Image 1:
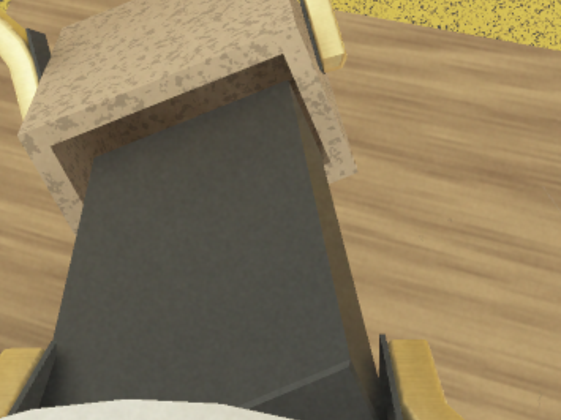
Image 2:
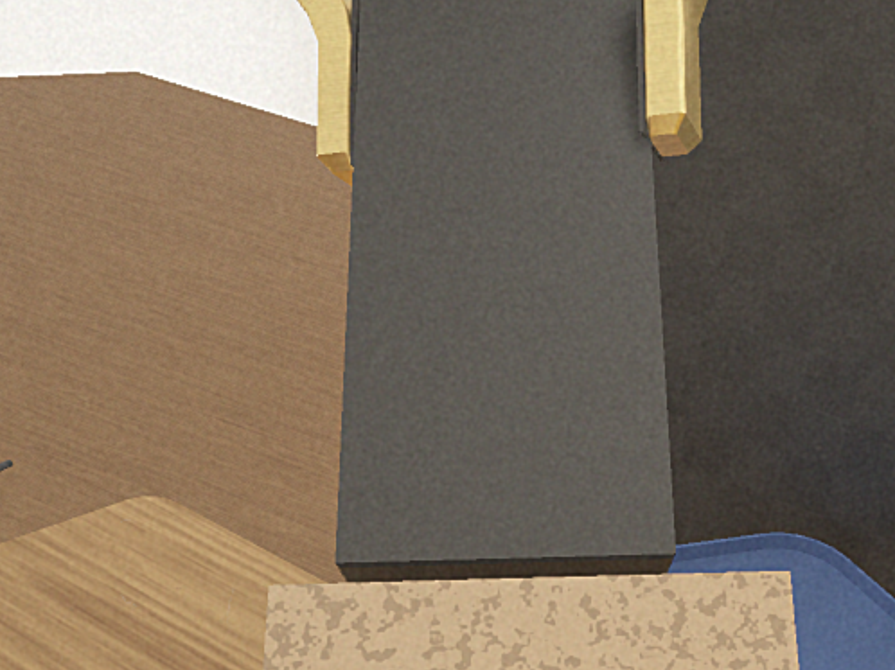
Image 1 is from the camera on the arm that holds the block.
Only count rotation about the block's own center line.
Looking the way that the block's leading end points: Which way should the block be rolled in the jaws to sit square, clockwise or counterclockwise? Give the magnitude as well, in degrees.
clockwise, 22°
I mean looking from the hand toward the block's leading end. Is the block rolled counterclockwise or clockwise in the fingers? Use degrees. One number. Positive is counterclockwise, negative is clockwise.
22
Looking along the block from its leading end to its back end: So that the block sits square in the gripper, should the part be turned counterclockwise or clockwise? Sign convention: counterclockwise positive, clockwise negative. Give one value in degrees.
22
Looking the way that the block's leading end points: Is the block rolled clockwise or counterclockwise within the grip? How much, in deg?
counterclockwise, 22°
